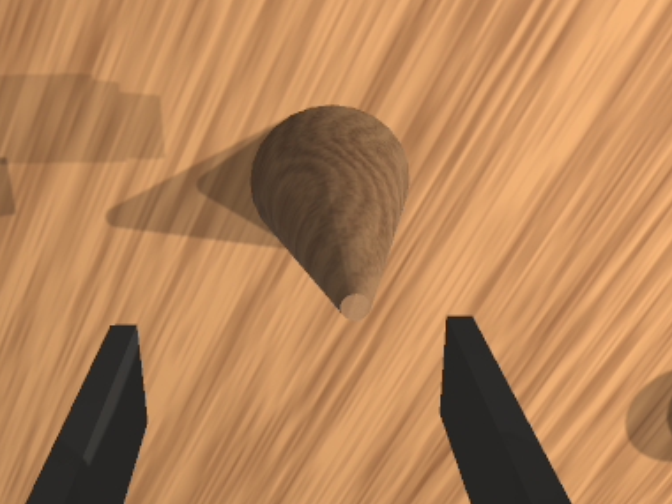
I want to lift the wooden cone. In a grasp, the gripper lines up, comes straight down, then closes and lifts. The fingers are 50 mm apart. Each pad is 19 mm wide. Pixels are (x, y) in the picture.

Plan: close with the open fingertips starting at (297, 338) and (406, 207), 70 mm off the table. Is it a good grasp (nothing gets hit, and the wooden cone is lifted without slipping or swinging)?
Yes.
